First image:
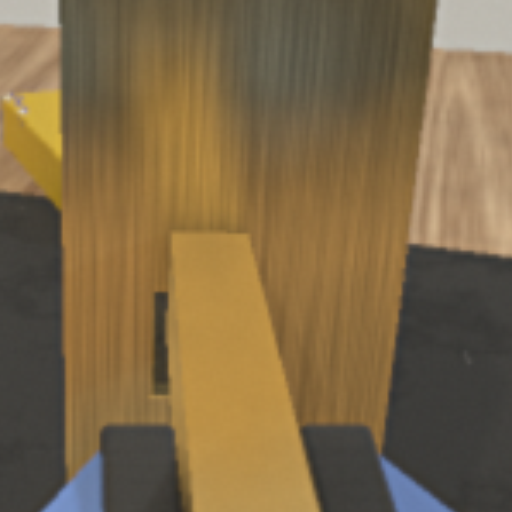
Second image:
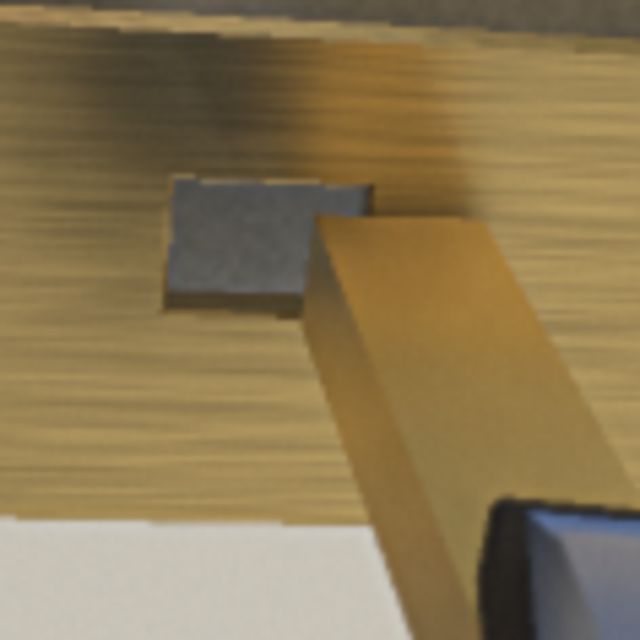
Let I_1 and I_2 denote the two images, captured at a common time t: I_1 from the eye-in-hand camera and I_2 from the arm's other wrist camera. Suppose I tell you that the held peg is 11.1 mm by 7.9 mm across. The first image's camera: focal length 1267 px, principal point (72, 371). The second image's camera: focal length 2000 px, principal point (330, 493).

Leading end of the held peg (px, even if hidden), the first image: (206, 281)
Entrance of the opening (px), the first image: (196, 346)
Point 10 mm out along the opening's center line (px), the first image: (203, 391)
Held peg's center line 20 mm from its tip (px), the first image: (217, 358)
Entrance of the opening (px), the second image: (265, 250)
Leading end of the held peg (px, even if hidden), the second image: (389, 269)
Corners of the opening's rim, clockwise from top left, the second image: (173, 181), (368, 189), (353, 317), (166, 310)
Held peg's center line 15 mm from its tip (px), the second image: (440, 382)
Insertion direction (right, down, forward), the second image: [-0.10, -0.56, 0.82]
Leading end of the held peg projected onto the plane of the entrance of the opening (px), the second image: (388, 265)
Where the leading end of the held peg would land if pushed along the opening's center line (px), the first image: (205, 278)

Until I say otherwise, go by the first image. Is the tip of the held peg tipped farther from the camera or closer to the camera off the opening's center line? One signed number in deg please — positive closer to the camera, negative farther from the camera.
-5

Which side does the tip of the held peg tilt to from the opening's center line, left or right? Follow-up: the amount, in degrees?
1° right

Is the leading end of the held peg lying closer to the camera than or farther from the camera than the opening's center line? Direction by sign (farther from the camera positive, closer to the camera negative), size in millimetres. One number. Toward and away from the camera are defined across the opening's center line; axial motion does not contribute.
-7.8

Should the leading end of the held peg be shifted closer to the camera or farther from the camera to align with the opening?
Farther

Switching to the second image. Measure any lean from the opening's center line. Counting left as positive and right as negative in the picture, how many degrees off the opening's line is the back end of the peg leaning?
-5°

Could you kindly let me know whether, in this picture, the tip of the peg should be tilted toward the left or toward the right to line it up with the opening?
The tip should be tilted toward the right.

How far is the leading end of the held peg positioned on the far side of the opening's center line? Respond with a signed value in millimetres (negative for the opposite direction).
+2.9

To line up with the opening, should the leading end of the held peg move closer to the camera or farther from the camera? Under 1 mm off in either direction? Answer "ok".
Closer
